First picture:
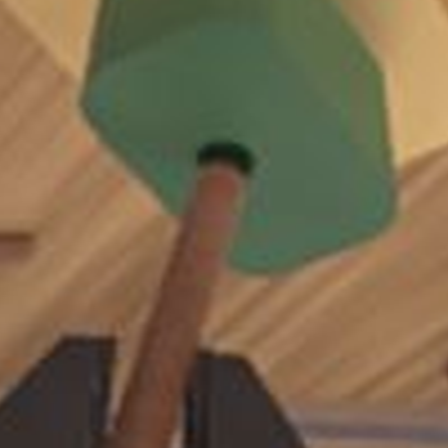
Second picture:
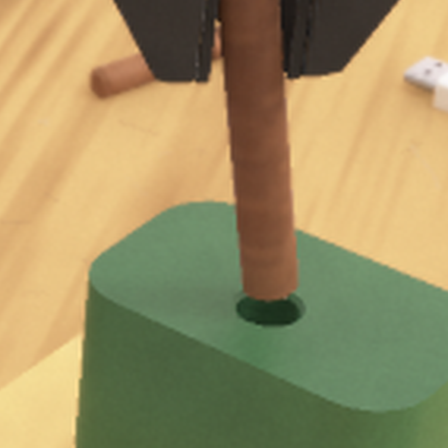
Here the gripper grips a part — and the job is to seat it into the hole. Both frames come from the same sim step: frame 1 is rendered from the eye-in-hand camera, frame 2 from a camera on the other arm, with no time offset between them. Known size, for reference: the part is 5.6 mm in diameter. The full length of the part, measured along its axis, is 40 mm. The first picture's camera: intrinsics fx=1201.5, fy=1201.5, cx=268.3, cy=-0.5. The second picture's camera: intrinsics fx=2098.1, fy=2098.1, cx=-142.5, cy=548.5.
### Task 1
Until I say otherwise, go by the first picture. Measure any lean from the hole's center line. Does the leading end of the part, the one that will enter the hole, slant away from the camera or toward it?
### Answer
away

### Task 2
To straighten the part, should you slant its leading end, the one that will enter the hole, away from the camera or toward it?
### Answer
toward

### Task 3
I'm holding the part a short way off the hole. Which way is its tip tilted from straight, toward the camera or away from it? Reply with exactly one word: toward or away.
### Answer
away

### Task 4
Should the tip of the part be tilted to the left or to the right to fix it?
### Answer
The tip should be tilted to the left.
